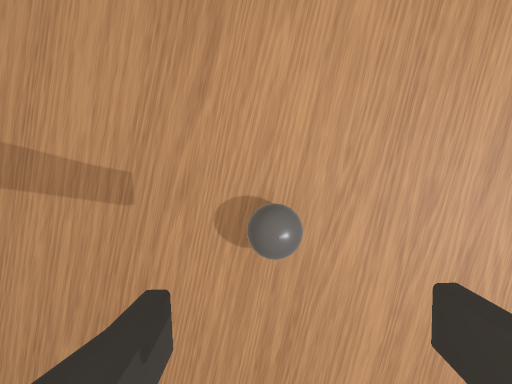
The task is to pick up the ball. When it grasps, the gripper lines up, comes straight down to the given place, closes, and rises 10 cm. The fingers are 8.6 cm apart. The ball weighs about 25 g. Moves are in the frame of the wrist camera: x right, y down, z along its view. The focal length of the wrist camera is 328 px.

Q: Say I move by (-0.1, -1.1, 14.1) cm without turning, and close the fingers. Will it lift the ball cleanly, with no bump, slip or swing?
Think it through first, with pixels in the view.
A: Open fingertips: (217, 234) and (330, 231)
Their height above the table: 2.4 cm
Way in: clear.
The fingers overlap it by 1.9 cm from their tips.
Width at the pads: 4.2 cm
Once gripped, the pads press on it about 10° from head-on.
Weight: about 25 g
Center of mass: (274, 231), 0.1 cm horizontally from the middle of where it's gripped
The pads can hold that.
Answer: Yes

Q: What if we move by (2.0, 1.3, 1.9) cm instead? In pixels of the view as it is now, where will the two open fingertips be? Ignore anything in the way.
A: (234, 336) and (456, 331)

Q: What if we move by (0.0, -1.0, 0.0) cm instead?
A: (171, 291) and (431, 285)

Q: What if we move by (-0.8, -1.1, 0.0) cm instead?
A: (146, 289) and (406, 283)

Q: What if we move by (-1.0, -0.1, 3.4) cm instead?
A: (168, 289) and (365, 285)

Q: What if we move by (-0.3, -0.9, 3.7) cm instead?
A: (187, 269) and (381, 264)
